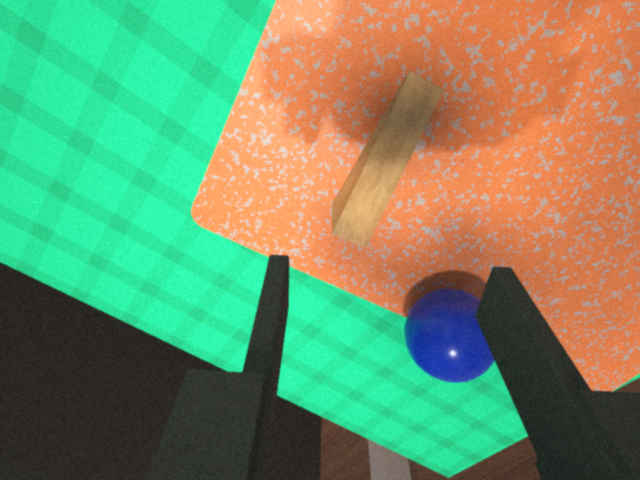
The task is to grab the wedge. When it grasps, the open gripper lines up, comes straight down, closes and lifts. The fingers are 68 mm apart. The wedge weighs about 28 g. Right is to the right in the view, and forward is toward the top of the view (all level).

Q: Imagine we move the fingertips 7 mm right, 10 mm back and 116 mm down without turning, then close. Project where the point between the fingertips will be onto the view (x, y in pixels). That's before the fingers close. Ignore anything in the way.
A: (372, 178)

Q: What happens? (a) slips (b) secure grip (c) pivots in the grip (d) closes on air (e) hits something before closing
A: b

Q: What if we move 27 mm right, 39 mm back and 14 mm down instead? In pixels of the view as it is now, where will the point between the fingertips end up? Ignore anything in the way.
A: (435, 335)

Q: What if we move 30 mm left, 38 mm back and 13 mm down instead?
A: (304, 332)

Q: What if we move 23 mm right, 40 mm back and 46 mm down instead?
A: (413, 289)

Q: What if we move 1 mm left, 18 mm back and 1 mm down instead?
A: (377, 319)

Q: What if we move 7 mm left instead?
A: (364, 284)

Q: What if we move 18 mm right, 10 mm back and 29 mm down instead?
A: (417, 261)

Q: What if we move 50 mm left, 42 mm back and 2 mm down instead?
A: (255, 358)

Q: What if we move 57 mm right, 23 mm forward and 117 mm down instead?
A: (465, 125)
